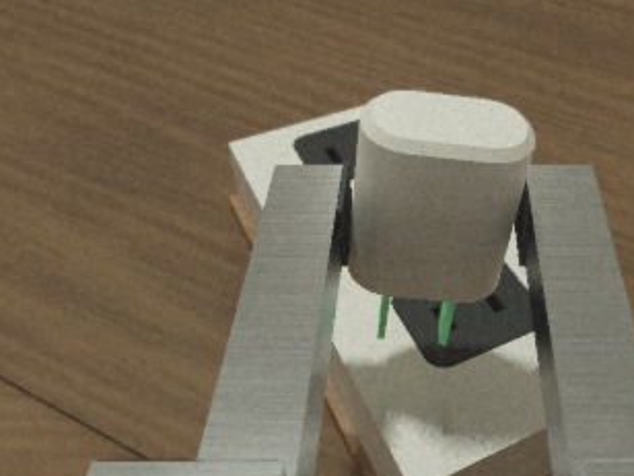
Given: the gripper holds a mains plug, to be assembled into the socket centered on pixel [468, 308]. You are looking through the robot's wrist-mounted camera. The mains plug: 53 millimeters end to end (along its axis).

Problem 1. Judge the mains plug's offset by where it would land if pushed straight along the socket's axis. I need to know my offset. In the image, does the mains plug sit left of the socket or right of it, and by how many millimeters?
Left of it, 12.1 mm

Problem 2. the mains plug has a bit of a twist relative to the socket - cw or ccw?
cw

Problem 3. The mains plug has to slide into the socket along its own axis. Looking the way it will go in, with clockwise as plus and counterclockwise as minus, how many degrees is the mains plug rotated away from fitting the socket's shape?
+28°

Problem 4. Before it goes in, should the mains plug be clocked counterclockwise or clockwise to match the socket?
counterclockwise

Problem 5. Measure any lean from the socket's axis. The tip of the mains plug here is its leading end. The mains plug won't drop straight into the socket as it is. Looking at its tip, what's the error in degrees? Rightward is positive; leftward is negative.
-6°

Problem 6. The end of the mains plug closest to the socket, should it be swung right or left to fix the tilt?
It should be swung right.

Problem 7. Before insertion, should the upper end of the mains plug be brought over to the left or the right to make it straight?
left

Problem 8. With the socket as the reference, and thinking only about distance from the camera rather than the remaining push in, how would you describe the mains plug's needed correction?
Further from the camera

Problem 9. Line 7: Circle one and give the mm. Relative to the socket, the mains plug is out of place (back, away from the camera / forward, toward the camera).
Forward, toward the camera, 15.0 mm

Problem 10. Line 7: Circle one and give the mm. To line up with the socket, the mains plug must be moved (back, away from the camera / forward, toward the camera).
Back, away from the camera, 15.0 mm

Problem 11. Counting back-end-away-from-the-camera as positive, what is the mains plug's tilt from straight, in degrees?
3 degrees
